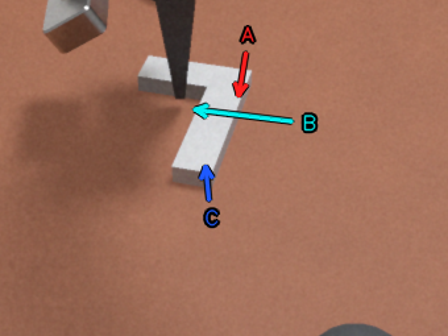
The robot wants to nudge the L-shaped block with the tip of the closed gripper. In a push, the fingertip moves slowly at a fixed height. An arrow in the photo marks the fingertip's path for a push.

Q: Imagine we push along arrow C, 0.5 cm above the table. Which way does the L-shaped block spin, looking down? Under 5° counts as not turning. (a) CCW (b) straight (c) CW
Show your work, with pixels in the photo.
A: The push goes from [209, 199] to [205, 167].
In the photo, it goes mostly up.
The center of mass is at [202, 108].
The push's line passes through the center of mass.
Pushing up, through the center of mass, slides it with almost no turn.
Answer: b
